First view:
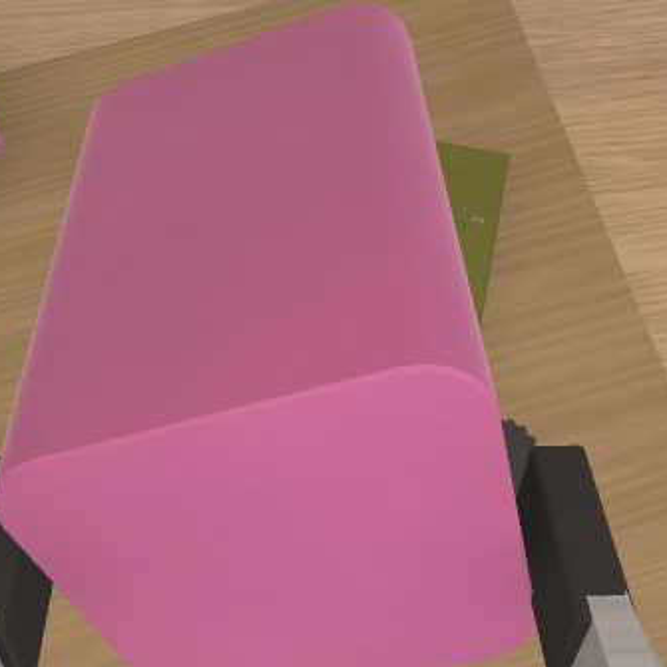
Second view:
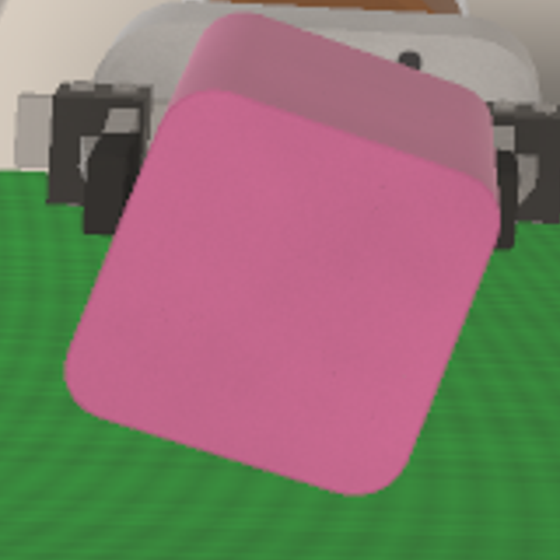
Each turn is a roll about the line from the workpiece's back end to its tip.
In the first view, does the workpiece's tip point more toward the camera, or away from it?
Away

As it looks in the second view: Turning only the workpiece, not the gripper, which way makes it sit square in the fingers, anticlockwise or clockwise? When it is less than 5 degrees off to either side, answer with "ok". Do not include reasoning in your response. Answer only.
Anticlockwise

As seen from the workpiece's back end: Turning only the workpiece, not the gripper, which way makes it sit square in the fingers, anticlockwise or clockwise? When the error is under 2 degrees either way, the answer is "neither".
Clockwise

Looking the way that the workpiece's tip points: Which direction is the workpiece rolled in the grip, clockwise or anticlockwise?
Anticlockwise

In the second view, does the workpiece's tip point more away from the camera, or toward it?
Toward

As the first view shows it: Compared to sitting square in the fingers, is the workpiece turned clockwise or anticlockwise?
Anticlockwise
